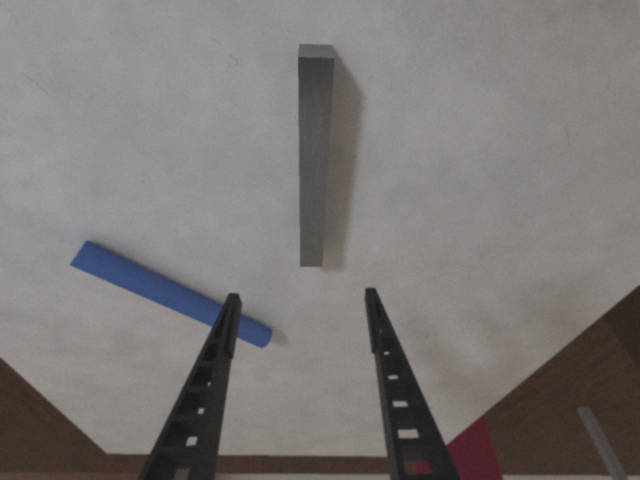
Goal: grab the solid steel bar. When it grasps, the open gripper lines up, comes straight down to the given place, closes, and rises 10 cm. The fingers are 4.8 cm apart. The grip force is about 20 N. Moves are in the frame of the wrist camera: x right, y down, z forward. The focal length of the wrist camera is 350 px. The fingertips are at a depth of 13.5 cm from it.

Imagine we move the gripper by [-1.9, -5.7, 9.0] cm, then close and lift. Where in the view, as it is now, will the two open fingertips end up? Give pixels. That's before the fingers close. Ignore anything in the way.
[242, 186] and [316, 182]

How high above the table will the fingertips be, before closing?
1.2 cm

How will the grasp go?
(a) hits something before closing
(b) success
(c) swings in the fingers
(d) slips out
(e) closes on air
a

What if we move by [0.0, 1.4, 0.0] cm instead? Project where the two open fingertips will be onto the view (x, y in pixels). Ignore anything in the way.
[240, 333] and [364, 328]

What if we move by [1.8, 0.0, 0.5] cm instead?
[288, 296] and [408, 291]

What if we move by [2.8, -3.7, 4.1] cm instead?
[314, 212] and [409, 208]

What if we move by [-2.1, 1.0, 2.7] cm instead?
[208, 310] and [312, 306]

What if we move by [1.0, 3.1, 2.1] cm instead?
[273, 360] and [380, 356]

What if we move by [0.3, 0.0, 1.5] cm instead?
[254, 292] and [366, 288]

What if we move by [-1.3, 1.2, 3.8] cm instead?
[232, 310] and [329, 306]

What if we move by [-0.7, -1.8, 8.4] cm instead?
[259, 247] and [336, 244]
